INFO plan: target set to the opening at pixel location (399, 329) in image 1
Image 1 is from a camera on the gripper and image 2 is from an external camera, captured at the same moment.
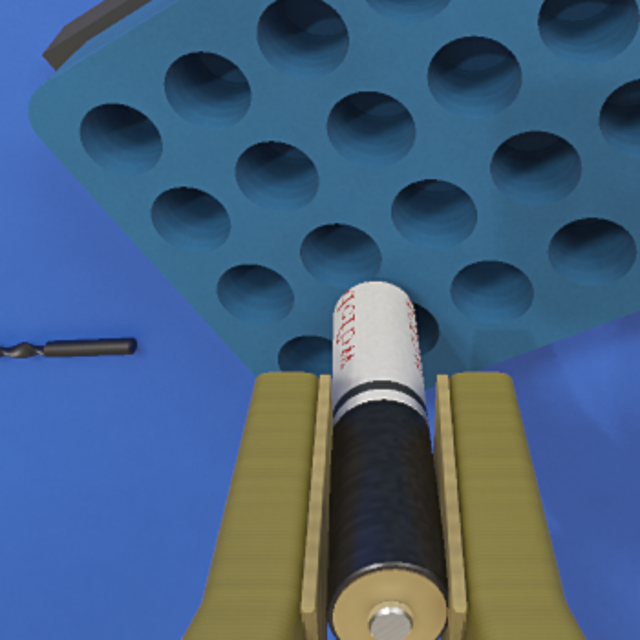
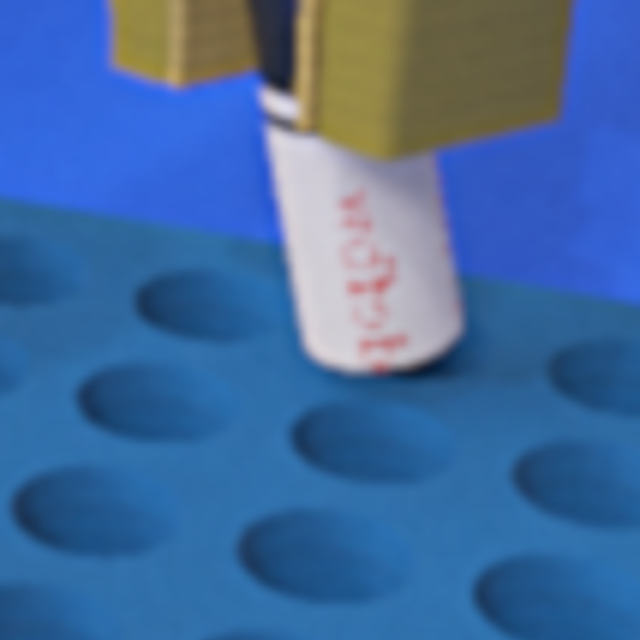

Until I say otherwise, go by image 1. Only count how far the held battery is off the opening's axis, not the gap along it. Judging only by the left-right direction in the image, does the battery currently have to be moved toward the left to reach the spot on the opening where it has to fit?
No
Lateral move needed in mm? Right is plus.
5.0 mm
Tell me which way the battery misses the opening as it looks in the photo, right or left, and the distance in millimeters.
Left, 5.0 millimeters
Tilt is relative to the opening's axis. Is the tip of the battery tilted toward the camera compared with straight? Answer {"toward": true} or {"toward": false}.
{"toward": false}
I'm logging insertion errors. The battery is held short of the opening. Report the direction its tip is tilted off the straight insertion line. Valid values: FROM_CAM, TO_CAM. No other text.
FROM_CAM
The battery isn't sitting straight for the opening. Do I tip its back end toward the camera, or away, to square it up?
Away
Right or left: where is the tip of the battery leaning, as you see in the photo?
left
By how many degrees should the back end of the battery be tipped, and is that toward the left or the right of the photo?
7.9°, toward the left.
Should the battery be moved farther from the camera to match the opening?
Yes
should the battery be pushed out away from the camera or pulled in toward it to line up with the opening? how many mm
pushed out away from the camera, 8.5 mm
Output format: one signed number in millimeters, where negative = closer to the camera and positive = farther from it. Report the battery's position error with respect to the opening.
-8.5
